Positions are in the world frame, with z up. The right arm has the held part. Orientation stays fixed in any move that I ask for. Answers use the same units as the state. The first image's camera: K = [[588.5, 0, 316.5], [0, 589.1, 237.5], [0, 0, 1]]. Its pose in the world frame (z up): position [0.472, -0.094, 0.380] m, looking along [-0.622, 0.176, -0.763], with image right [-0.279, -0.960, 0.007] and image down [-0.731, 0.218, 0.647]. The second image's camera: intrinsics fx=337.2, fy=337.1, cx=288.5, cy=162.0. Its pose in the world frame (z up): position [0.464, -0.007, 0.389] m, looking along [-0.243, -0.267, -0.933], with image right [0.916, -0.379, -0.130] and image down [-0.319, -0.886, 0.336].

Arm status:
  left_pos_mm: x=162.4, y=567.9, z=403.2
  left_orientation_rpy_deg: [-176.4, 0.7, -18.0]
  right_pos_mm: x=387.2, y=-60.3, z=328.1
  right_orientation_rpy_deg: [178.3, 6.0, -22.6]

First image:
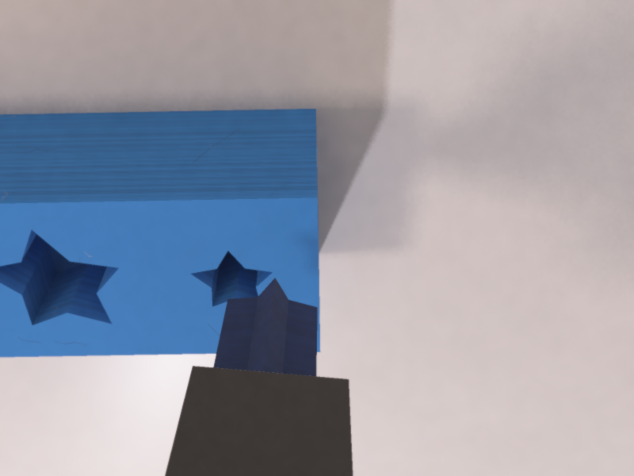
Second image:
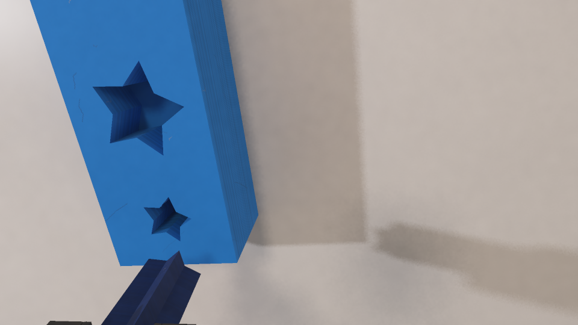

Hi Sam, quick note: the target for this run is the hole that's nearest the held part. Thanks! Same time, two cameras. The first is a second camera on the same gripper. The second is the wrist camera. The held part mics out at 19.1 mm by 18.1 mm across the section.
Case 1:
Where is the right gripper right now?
x=387.2, y=-60.3, z=328.1

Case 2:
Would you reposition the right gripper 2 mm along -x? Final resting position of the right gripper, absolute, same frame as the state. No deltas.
x=385.2, y=-60.3, z=328.1

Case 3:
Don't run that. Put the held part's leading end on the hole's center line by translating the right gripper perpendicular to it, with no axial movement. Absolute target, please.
x=381.3, y=-47.0, z=328.1
